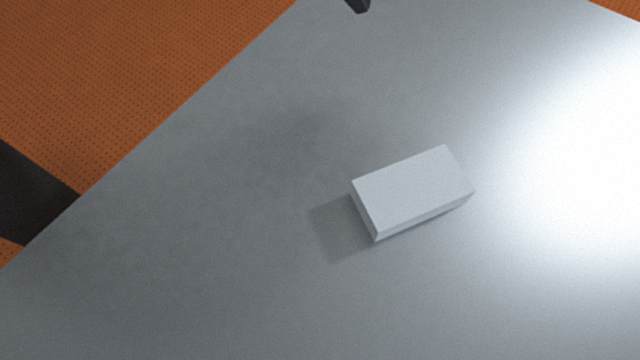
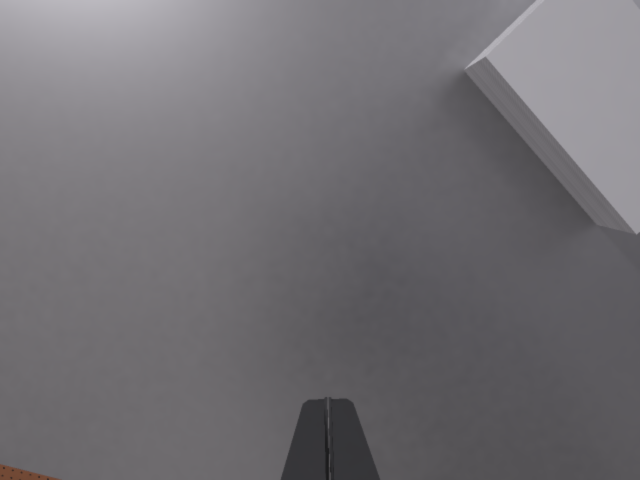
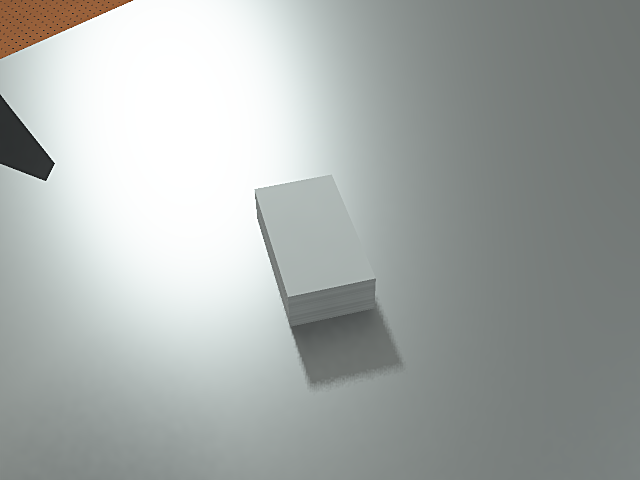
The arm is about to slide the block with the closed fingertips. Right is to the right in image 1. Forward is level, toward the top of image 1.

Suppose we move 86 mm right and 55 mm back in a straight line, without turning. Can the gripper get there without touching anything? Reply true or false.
true
